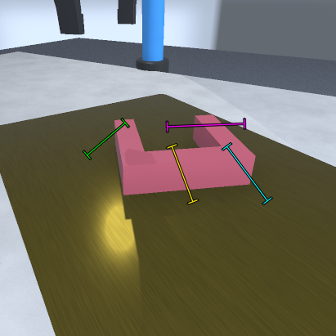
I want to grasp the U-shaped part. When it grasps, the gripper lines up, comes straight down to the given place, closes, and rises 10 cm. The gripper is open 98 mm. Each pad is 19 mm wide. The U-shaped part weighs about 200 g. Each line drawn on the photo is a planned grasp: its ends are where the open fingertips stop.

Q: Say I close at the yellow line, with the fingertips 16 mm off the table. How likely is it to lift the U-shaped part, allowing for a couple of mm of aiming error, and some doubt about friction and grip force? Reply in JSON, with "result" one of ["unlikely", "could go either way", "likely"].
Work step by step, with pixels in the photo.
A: Open fingertips: (171, 146) and (192, 201)
Way in: clear.
The fingers overlap it by 16 mm from their tips.
Width at the pads: 24 mm
Once gripped, the pads press on it head-on.
Weight: about 200 g
Center of mass: (177, 153), 32 mm horizontally from the middle of where it's gripped
The pads can hold that.
Answer: {"result": "likely"}
